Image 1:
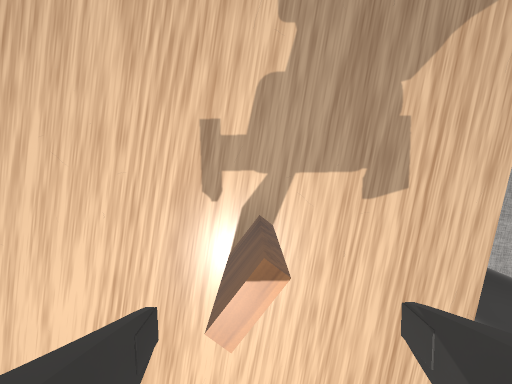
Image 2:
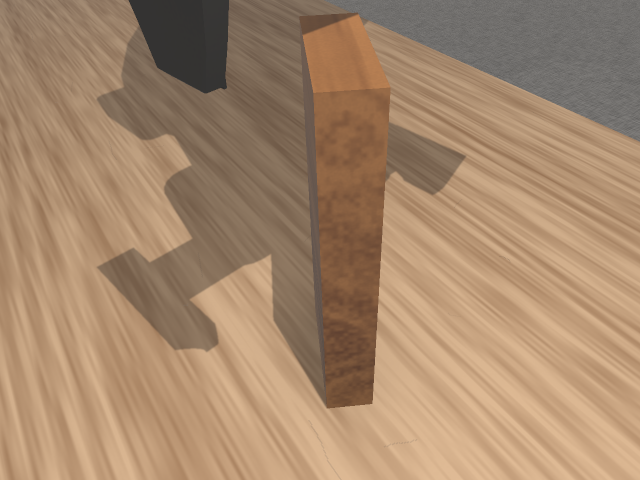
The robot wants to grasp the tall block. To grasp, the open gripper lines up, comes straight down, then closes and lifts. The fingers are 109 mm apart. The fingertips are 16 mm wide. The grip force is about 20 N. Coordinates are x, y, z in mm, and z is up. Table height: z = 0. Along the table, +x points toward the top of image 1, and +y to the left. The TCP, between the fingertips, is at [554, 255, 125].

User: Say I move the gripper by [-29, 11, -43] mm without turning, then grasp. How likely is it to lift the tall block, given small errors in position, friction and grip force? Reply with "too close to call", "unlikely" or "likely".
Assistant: too close to call

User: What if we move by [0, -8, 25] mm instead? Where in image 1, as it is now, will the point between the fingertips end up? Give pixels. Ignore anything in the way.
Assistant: [310, 364]

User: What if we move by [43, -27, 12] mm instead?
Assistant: [354, 232]
